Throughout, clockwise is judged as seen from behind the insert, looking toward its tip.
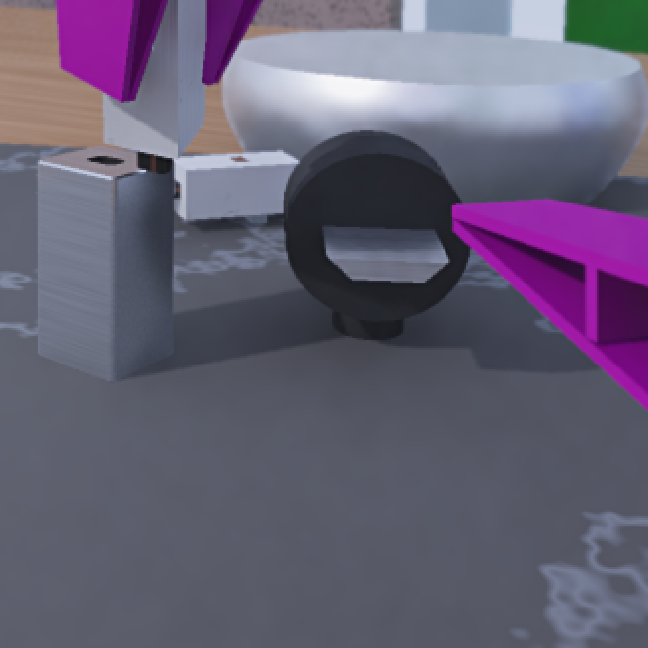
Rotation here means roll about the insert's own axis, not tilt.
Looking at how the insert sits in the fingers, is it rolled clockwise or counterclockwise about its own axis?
counterclockwise

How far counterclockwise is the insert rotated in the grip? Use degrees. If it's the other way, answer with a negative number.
19
